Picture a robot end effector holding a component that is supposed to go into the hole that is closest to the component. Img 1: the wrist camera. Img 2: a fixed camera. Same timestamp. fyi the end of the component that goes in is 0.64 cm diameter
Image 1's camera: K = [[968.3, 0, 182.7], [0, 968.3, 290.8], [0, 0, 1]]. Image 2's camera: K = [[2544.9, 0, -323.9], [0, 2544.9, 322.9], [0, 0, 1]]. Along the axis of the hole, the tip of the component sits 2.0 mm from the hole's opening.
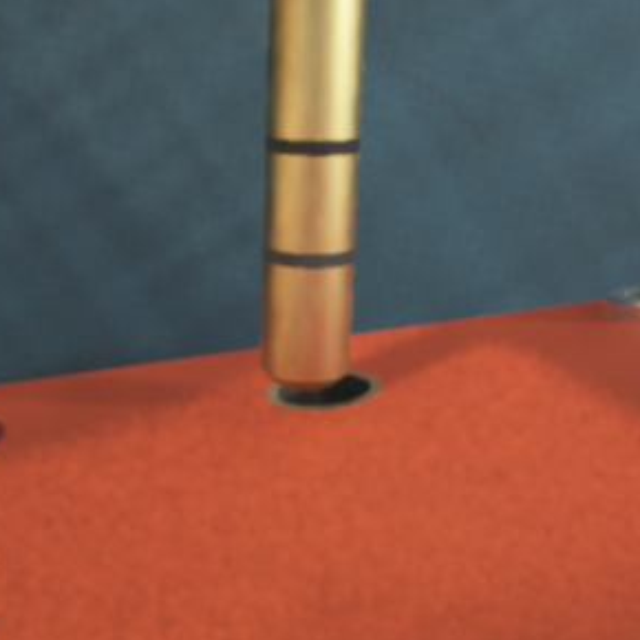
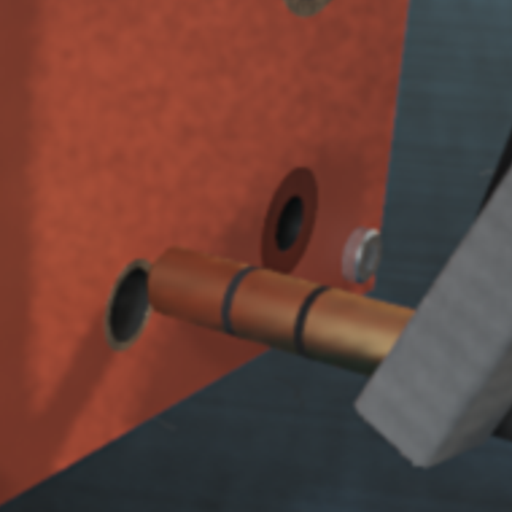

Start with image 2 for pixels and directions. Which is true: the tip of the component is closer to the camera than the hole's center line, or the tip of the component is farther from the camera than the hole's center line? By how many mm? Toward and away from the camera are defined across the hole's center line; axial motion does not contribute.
0.5 mm farther

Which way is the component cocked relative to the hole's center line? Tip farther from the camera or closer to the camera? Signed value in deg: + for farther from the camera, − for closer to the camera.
+8
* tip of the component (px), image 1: (304, 378)
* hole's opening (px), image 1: (323, 389)
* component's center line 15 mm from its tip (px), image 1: (311, 172)
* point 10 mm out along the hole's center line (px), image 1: (309, 261)
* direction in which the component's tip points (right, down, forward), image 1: [0.00, 0.96, 0.27]
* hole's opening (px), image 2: (130, 305)
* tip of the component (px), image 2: (161, 277)
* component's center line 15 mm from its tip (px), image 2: (301, 317)
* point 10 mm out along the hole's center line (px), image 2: (228, 333)
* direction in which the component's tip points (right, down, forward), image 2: [-0.66, -0.24, 0.71]
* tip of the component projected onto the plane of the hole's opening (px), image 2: (142, 272)
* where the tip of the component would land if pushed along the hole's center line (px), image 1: (306, 404)
